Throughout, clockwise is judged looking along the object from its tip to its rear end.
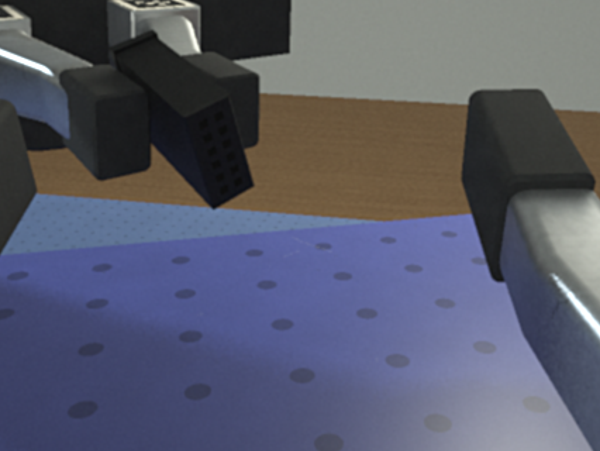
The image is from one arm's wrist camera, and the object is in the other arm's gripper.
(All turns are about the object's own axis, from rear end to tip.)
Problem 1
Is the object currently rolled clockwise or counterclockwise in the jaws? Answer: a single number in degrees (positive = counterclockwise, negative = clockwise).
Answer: 18.5
